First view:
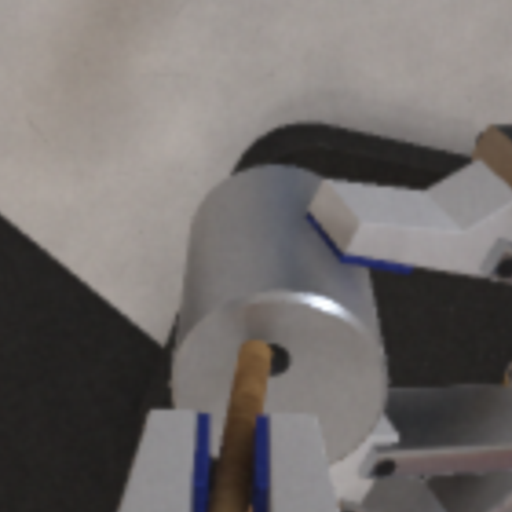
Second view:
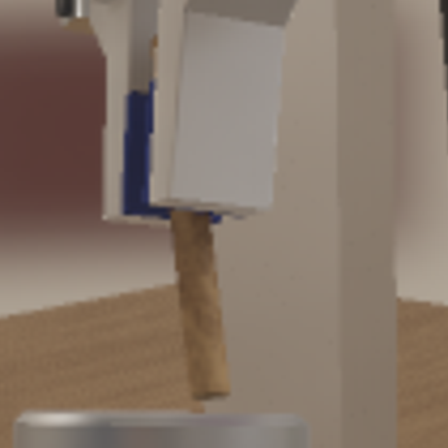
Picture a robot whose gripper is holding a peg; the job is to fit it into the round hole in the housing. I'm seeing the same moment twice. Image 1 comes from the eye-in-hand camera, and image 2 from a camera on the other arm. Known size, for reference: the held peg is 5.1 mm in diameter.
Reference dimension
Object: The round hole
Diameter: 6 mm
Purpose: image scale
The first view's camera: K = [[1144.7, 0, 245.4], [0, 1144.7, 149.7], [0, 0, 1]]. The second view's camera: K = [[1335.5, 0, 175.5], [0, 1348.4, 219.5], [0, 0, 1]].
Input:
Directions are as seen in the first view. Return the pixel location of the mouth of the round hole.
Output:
(271,360)
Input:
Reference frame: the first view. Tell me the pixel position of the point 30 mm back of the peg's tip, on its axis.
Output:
(231,487)
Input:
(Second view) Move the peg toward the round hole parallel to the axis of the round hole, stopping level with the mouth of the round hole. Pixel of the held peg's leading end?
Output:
(210,413)
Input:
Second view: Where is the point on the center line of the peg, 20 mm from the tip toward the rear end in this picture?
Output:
(192,239)
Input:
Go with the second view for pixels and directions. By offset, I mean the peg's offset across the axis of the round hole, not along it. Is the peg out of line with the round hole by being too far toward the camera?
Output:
No
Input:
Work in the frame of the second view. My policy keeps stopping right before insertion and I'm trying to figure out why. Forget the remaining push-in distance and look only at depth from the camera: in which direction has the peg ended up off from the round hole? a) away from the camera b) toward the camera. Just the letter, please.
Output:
a
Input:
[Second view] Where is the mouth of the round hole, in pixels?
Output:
(199,413)
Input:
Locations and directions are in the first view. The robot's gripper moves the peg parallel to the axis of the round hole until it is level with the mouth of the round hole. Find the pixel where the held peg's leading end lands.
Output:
(255,344)
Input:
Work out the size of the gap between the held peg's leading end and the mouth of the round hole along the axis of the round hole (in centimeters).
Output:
0.18 cm
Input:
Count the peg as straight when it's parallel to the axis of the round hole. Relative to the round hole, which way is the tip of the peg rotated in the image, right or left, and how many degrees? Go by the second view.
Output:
Right, 7 degrees
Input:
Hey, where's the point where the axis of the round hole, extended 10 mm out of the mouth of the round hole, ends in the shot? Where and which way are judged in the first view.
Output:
(272,396)
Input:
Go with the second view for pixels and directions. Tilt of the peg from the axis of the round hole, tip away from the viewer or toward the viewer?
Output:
Toward
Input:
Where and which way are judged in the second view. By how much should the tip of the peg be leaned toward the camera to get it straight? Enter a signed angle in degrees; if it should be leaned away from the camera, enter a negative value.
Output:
-3°
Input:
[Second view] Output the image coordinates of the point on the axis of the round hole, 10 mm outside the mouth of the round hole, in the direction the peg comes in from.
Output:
(199,330)
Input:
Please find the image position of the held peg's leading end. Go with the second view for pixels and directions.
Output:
(210,398)
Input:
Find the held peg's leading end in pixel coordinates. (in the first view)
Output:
(255,350)
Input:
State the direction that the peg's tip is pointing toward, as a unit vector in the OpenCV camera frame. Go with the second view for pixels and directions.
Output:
[0.11, 0.98, -0.19]
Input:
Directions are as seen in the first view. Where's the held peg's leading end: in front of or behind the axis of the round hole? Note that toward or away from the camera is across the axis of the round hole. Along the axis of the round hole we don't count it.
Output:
In front
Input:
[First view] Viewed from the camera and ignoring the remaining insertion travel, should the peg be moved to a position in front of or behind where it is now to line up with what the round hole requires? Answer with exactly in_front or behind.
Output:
behind
